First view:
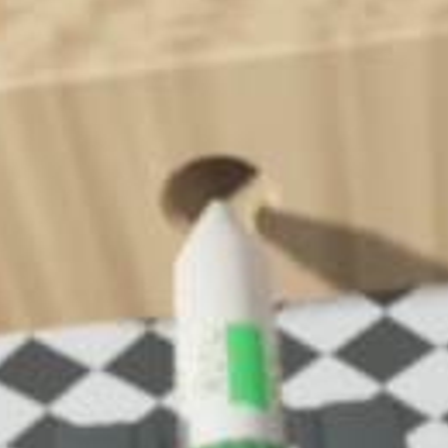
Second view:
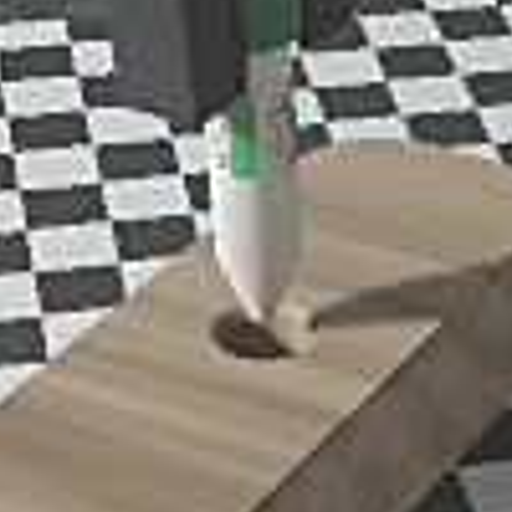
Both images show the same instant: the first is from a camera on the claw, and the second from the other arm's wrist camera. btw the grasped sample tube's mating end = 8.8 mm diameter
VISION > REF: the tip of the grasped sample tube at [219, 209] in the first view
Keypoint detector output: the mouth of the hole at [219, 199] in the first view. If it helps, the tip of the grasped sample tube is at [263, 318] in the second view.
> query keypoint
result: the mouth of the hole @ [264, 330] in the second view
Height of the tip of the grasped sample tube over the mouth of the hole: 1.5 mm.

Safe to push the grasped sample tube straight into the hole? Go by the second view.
Yes. It's lined up and straight, so guide it straight in.
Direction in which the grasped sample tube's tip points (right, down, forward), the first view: [-0.06, -0.78, 0.62]
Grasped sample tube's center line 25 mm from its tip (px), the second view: [248, 95]
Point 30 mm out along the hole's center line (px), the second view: [248, 62]
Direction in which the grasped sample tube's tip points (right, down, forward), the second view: [-0.02, 0.79, 0.62]
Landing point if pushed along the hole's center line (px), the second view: [264, 330]
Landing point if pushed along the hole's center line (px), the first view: [219, 199]
